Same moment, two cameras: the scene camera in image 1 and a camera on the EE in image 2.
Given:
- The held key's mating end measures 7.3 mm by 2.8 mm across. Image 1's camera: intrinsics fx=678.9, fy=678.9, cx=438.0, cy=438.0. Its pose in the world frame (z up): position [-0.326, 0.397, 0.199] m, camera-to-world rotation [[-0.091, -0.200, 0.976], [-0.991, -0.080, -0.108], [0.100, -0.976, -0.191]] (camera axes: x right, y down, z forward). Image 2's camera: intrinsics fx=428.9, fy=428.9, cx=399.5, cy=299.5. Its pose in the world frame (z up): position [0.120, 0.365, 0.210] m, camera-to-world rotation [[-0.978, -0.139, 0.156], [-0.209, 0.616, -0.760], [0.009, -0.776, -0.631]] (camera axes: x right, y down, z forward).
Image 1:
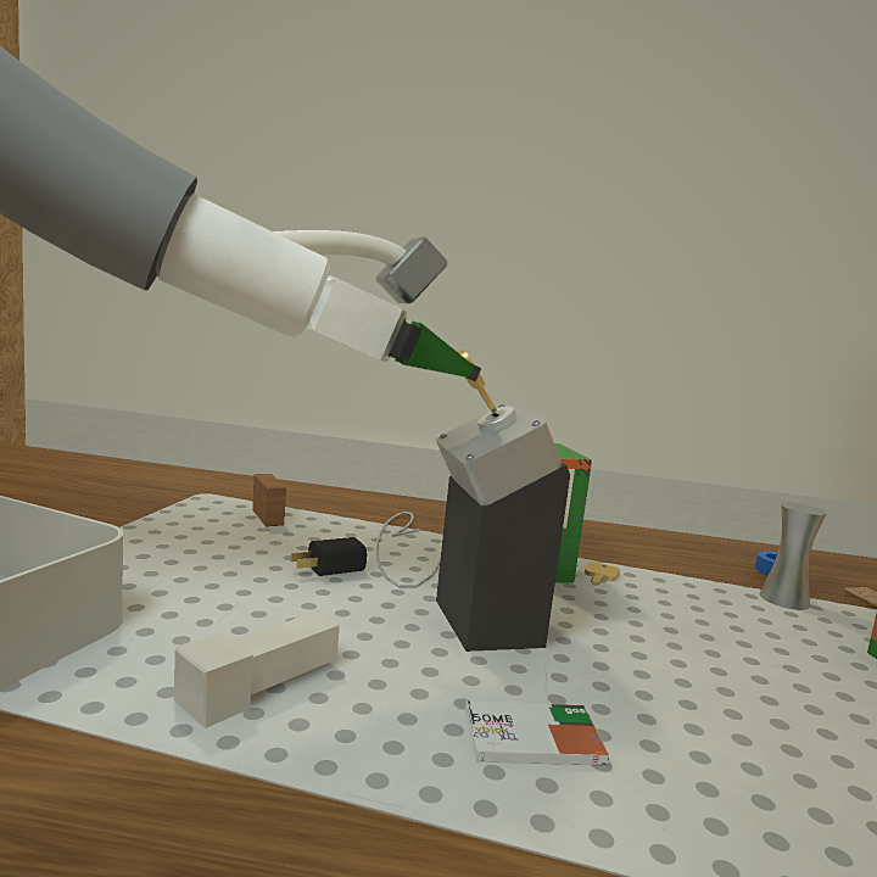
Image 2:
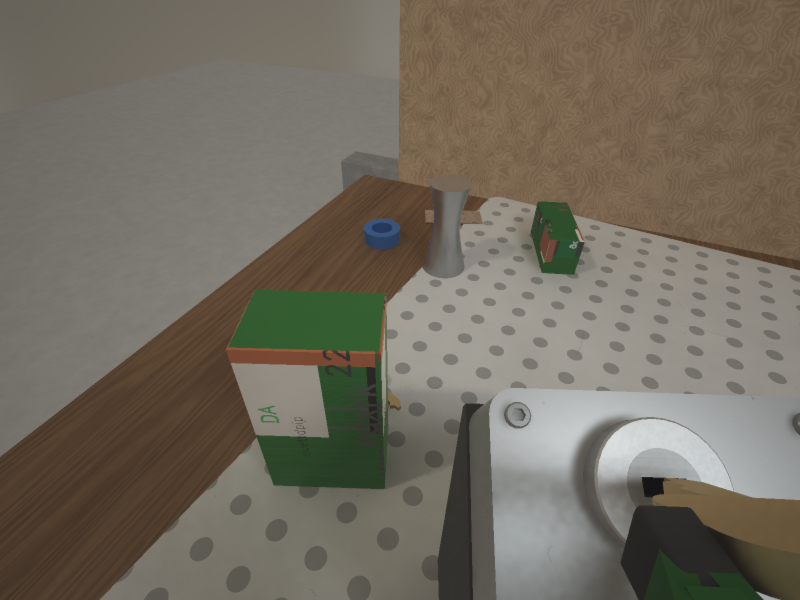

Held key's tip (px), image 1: (494, 412)
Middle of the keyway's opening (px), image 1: (495, 415)
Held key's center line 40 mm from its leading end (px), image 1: (460, 357)
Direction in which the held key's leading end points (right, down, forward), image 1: [0.53, 0.82, 0.22]
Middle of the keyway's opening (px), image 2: (665, 487)
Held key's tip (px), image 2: (671, 486)
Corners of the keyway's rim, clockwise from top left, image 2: (641, 476), (686, 478), (690, 498), (644, 497)
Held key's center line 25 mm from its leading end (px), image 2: (777, 526)
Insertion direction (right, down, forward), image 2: [0.01, 0.37, 0.93]
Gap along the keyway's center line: 0.0020 m
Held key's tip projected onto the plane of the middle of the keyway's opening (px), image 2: (664, 486)
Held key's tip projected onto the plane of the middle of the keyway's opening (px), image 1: (495, 414)

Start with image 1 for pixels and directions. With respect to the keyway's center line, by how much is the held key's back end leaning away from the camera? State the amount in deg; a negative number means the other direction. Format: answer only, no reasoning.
4

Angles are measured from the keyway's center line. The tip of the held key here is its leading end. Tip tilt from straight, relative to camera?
4° toward the camera.

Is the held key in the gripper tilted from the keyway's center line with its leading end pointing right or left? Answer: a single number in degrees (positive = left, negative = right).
-9

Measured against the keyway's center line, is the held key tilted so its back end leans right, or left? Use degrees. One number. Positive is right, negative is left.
-9

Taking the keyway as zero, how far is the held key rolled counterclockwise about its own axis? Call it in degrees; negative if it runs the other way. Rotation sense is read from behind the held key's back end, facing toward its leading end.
0
